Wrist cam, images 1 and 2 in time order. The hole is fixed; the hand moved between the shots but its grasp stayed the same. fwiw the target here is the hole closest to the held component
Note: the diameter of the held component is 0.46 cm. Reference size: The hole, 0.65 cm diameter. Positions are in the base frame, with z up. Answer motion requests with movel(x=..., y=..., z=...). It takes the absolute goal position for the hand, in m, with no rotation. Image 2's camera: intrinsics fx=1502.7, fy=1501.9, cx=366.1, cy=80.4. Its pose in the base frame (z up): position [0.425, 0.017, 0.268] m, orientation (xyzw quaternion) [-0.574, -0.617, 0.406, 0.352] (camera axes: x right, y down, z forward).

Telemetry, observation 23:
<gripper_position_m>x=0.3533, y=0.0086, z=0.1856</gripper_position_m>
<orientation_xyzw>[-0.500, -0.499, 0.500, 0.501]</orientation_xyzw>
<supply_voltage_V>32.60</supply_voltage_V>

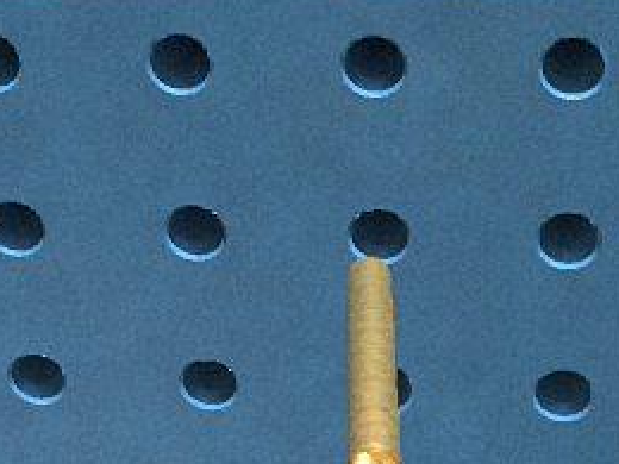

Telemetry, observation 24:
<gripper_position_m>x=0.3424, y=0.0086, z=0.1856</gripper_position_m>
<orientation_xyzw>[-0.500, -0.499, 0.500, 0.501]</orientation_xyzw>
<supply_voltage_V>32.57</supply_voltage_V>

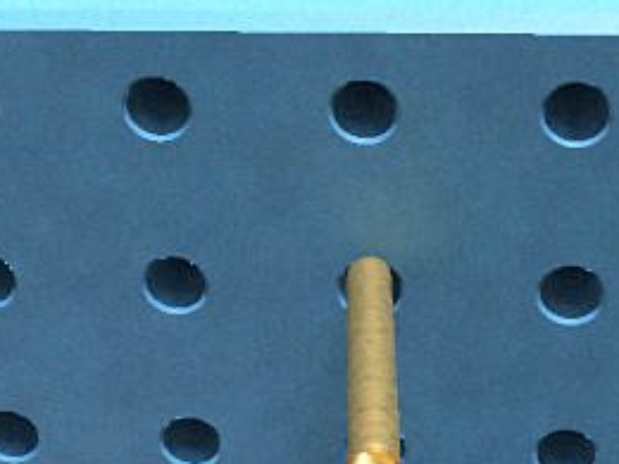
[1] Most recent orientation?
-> [-0.500, -0.499, 0.500, 0.501]
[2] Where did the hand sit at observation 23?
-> x=0.3533, y=0.0086, z=0.1856
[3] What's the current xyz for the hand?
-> x=0.3424, y=0.0086, z=0.1856
